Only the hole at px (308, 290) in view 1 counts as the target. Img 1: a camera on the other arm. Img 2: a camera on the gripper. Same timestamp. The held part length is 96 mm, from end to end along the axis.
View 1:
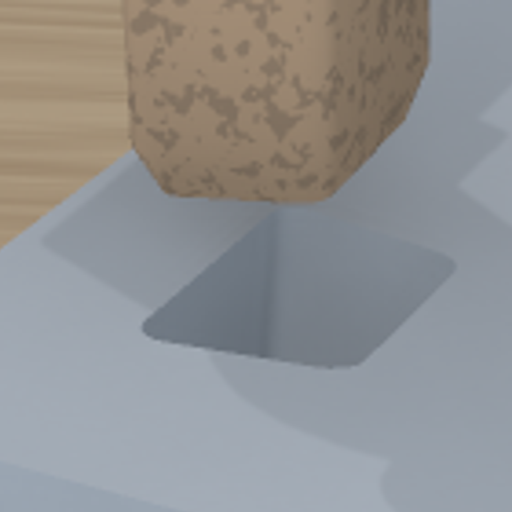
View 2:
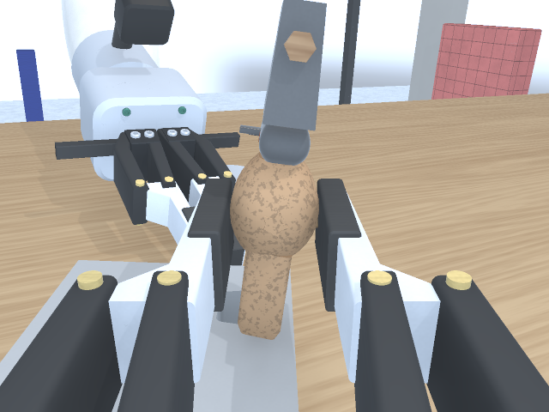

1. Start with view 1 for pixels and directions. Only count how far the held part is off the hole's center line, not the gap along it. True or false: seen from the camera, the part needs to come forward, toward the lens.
True

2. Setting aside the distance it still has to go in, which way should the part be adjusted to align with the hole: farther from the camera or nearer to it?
Nearer

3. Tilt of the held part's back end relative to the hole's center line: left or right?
left
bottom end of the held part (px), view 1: [290, 147]
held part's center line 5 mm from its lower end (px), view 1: [288, 72]
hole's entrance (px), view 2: [237, 306]
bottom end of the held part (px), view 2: [258, 322]
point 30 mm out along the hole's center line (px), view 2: [239, 227]
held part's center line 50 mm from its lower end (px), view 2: [278, 172]
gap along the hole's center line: 2.8 mm
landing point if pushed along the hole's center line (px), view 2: [257, 329]
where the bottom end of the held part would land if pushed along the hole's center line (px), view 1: [287, 190]

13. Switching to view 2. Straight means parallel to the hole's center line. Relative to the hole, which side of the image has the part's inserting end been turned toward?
Left

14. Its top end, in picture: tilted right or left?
right

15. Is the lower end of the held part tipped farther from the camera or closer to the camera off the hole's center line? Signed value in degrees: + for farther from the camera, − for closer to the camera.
-3

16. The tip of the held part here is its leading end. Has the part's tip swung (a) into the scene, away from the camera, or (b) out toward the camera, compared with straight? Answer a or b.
b
